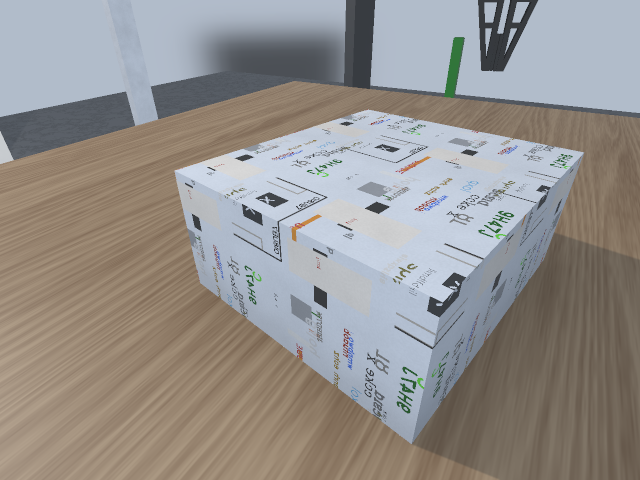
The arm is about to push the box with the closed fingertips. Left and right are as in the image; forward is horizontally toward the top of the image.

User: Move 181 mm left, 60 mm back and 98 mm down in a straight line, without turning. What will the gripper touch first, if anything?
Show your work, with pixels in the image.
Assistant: Path of the gripper's tip: (492, 70) to (214, 250)
Height above the table: 94 mm to -5 mm
After 60 mm, a finger hits the box at (411, 121).
Answer: The box
